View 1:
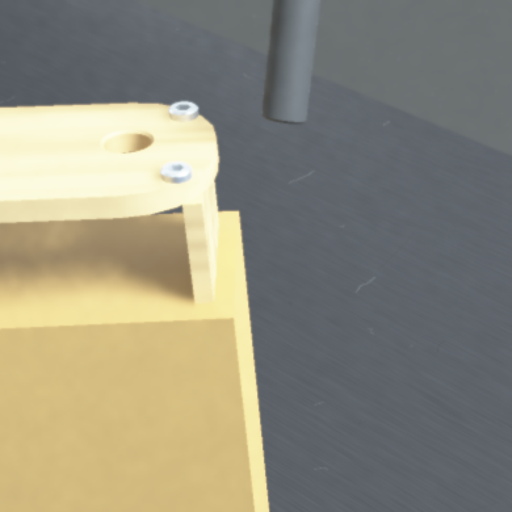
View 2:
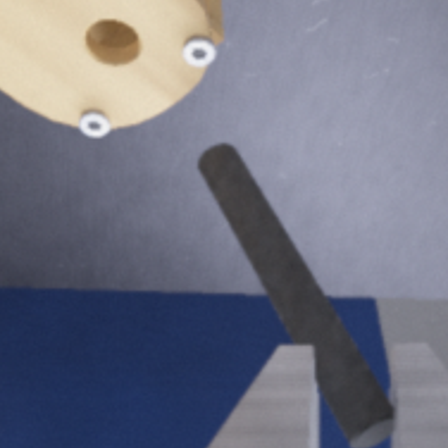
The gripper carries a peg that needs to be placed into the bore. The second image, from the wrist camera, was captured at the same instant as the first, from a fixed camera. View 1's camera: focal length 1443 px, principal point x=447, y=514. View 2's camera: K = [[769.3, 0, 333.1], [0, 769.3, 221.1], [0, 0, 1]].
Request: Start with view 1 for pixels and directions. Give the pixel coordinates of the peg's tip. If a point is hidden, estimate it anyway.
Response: x=283, y=120
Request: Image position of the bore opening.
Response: x=127, y=141
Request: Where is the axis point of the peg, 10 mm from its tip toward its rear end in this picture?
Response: x=290, y=54
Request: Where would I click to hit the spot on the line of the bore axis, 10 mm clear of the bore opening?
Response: x=118, y=80
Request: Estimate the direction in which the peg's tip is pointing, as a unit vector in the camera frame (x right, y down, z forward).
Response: [-0.16, 0.91, 0.38]
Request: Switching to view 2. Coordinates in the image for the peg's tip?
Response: x=217, y=158
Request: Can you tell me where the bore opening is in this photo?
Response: x=112, y=42
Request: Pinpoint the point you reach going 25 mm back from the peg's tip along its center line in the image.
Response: x=280, y=268
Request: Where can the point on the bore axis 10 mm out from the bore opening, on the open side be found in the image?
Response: x=108, y=89
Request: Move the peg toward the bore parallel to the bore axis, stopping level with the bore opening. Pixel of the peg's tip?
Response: x=216, y=143
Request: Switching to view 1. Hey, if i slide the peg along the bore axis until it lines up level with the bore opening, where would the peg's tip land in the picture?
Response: x=285, y=141
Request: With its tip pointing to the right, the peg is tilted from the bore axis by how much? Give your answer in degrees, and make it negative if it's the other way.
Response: -12
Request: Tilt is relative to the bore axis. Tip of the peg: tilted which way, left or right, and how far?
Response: 12° to the left
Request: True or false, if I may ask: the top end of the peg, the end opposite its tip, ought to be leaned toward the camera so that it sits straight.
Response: True
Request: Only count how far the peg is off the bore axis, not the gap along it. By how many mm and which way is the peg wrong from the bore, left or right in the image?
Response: 24.6 mm right
